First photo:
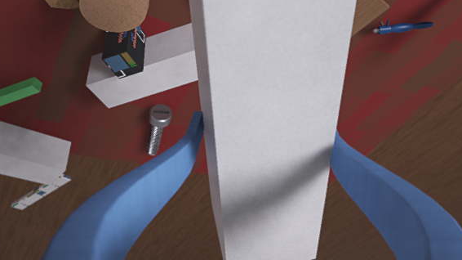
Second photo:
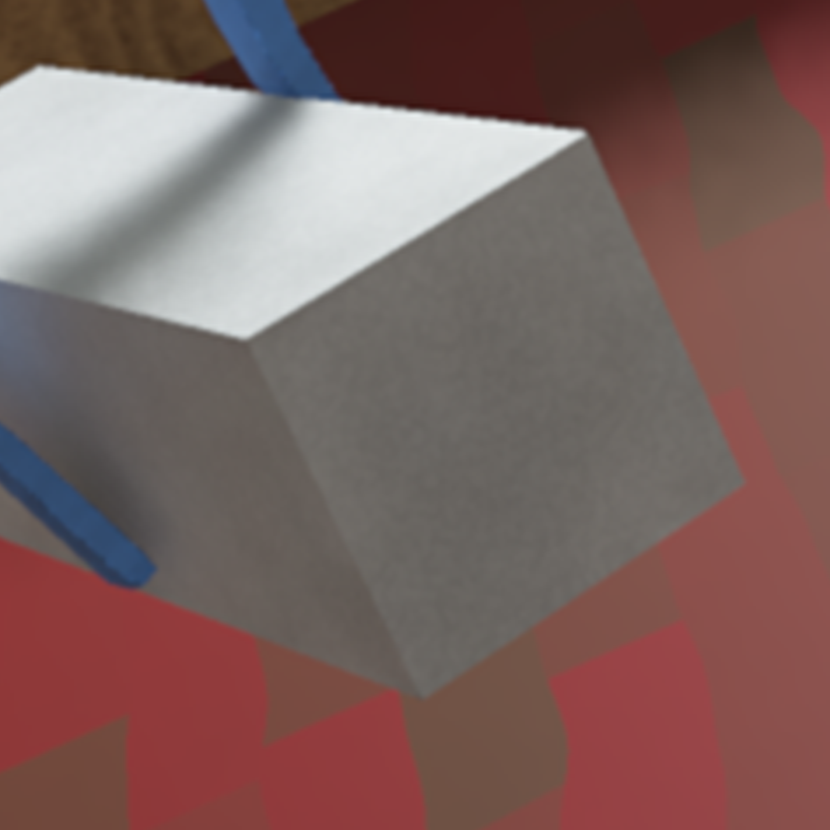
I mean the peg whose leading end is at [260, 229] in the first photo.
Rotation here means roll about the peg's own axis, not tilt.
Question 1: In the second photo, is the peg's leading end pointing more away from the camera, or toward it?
Toward
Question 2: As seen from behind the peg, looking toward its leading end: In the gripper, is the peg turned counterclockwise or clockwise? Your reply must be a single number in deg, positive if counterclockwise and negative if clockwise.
+16
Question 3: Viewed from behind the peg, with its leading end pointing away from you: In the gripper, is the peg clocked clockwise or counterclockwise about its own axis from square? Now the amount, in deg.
Counterclockwise, 16°
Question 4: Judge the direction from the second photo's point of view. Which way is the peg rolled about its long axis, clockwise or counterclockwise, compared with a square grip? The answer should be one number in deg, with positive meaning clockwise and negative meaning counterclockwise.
+16
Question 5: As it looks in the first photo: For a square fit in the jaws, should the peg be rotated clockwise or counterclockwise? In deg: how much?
Clockwise, 16°
